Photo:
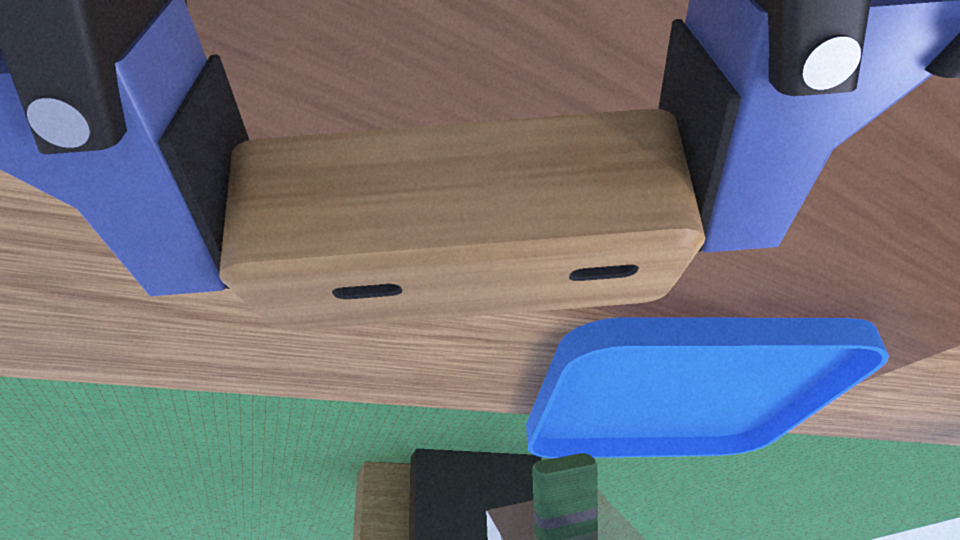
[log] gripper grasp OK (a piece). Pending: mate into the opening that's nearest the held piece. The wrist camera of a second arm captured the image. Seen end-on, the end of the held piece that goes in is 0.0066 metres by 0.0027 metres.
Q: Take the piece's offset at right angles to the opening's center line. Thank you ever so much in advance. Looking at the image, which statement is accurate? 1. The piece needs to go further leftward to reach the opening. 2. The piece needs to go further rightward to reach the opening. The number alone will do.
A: 2

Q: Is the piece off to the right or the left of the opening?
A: It's off to the left.

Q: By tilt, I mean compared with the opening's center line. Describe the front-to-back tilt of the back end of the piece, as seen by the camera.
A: Leaning away from the camera

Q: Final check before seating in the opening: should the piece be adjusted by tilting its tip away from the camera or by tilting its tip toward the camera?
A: It should be adjusted by tilting its tip 34° away from the camera.

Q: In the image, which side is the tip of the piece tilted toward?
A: Right

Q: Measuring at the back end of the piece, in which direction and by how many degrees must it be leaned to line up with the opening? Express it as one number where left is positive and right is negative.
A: -7°

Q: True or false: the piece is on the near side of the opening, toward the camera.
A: False

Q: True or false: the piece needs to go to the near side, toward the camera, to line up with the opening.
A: True
